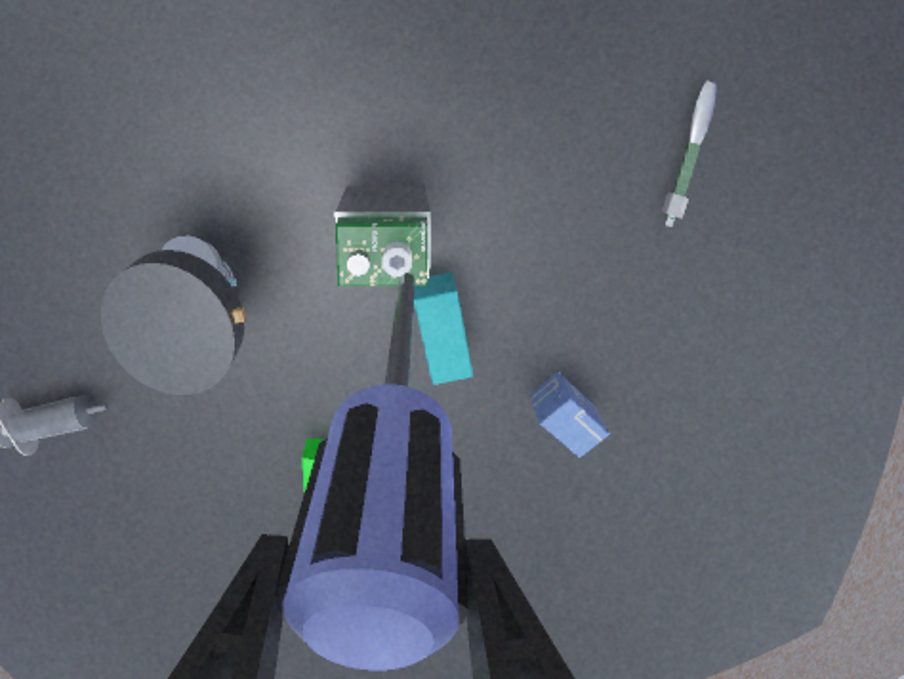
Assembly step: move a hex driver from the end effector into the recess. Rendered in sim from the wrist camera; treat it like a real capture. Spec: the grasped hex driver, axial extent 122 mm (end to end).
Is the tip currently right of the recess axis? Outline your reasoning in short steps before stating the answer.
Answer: Tip at [407, 279], recess at [397, 262]
Gap along the axis ≈ 15.6 mm
Pushed straight in, it lands at [406, 261]
Its miss has a component of 9.7 px right
Scale that way ≈ 3.01 px/mm
Offset = 9.7 / 3.01 = 3.2 mm
So: Yes
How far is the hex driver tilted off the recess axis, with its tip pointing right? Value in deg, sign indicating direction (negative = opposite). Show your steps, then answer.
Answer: Tip at [407, 279]
50 mm back along its center line: [399, 357]
If it were straight, that would be at [409, 360]
The difference has a component of 10.5 px left
At about 4.47 px/mm, that's 10.5 / 4.47 = 2.3 mm
Its rear end leans asin(2.3 / 50) = 3° that way, so its tip points right
So: 3
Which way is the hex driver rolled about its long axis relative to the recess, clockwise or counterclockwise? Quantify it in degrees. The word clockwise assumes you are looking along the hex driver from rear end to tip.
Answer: Hard to tell from this view: probably between 6 deg counterclockwise and 38 deg counterclockwise. A closer look or another angle would help.
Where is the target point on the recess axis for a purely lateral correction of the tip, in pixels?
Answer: [396, 279]
